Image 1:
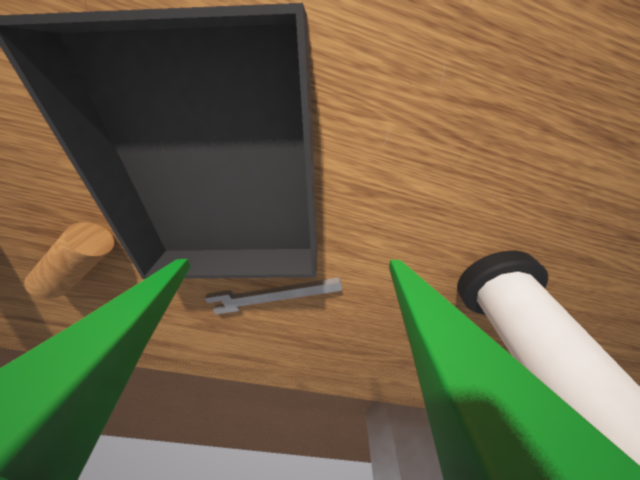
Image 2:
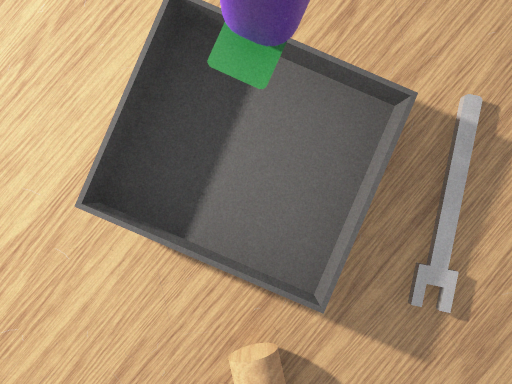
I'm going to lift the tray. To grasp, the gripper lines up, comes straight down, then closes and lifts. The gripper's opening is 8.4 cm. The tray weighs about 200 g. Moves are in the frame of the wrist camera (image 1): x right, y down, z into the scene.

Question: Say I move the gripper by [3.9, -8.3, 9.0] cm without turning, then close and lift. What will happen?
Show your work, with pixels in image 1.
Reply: Open fingertips: [299, 146] and [407, 145]
Their height above the table: 1.9 cm
Way in: clear.
The fingers overlap it by 2.5 cm from their tips.
Width at the pads: 0.3 cm
Once gripped, the pads press on it head-on.
Weight: about 200 g
Center of mass: [212, 170], 8.7 cm horizontally from the middle of where it's gripped
The pads can hold that.
Answer: It's held firmly, and lifts cleanly.

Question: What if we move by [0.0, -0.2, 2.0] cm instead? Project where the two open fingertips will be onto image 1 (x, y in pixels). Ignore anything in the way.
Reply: [210, 255] and [378, 256]

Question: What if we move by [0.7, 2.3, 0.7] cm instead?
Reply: [214, 312] and [400, 313]

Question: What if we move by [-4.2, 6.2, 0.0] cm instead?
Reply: [89, 409] and [288, 412]

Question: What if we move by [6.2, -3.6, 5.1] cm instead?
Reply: [330, 198] and [465, 198]
